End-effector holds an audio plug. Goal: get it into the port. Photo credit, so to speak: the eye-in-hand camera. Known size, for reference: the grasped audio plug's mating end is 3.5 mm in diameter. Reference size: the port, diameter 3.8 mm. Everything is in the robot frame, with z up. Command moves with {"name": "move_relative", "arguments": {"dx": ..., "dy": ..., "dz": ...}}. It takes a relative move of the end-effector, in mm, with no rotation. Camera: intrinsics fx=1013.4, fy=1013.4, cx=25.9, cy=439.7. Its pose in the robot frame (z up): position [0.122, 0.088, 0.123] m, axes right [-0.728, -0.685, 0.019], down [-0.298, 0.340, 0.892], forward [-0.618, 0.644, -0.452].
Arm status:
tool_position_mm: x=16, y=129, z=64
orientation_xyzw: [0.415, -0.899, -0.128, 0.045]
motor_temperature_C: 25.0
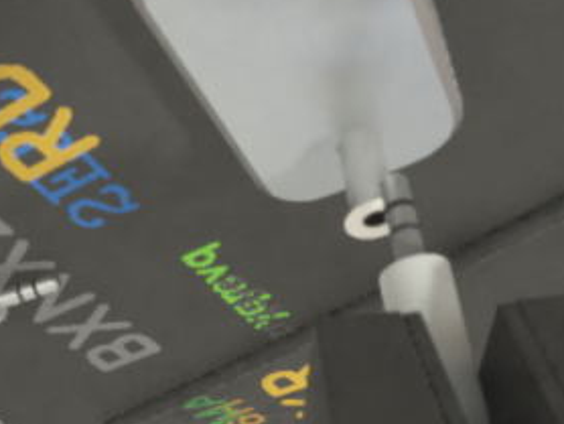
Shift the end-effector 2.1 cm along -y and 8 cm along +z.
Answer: {"name": "move_relative", "arguments": {"dx": 0, "dy": -21, "dz": 80}}
